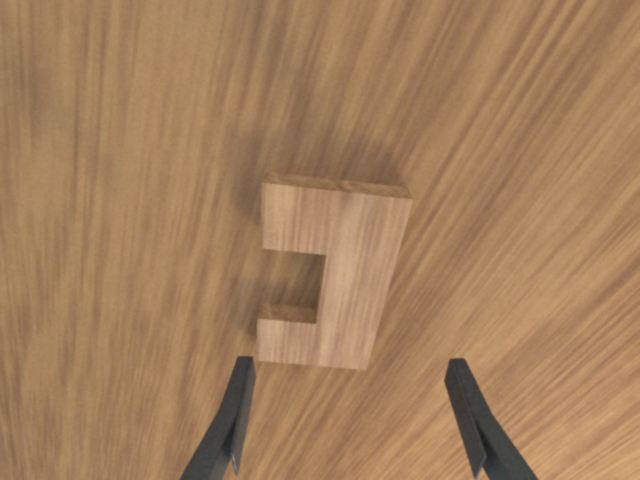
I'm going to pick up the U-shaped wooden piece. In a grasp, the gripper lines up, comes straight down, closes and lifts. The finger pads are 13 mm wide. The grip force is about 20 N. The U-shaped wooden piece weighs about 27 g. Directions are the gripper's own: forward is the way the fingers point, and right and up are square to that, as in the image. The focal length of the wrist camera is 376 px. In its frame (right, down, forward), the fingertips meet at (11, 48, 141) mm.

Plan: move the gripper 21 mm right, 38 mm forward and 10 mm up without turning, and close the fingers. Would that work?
Yes.
